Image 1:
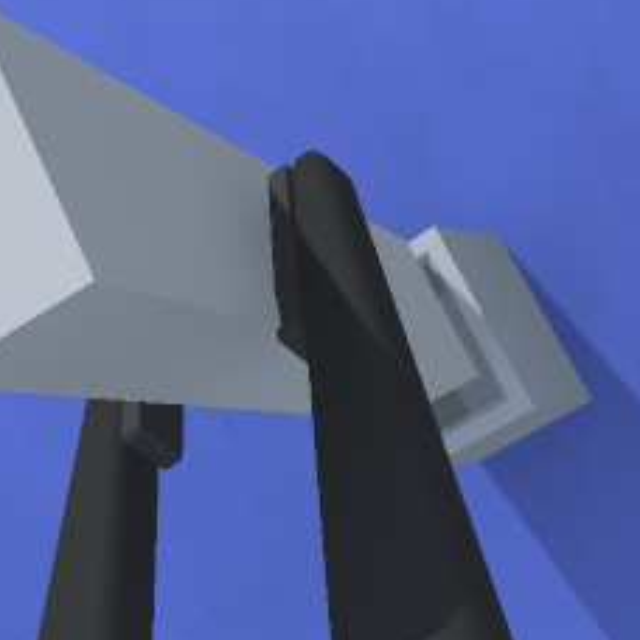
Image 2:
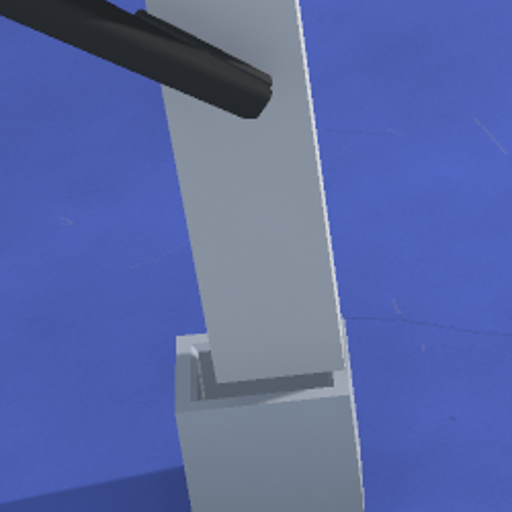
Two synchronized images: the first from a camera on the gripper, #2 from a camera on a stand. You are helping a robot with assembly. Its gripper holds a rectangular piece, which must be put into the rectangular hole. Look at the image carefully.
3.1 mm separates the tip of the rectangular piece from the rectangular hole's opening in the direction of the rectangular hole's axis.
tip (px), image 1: [401, 330]
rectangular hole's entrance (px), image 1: [421, 351]
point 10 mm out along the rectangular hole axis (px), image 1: [392, 352]
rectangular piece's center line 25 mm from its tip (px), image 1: [347, 313]
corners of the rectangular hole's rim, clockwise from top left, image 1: [349, 308], [425, 260], [499, 397], [418, 442]
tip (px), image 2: [279, 347]
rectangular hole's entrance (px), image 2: [261, 364]
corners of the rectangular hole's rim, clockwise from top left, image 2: [197, 347], [324, 333], [327, 383], [196, 397]
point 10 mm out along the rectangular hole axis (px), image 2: [254, 316]
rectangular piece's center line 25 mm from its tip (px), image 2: [261, 238]
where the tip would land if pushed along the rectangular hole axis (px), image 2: [281, 362]
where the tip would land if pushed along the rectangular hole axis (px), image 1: [410, 330]
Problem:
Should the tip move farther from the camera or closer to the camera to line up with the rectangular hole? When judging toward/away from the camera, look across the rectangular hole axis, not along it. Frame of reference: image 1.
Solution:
closer
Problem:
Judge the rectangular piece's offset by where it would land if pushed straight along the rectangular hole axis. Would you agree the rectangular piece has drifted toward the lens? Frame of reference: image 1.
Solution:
No
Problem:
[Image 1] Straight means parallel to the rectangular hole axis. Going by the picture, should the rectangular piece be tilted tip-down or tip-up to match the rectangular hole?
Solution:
tip-up
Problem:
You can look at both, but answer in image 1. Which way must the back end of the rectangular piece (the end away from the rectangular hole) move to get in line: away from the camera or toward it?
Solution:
Away from the camera
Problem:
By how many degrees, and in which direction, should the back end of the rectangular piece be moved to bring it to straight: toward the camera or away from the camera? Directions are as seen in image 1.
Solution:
8°, away from the camera
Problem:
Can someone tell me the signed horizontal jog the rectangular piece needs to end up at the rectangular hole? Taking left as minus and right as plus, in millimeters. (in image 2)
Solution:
-3.3 mm
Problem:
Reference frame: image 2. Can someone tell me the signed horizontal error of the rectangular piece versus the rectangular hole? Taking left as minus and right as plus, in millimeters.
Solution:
+3.3 mm
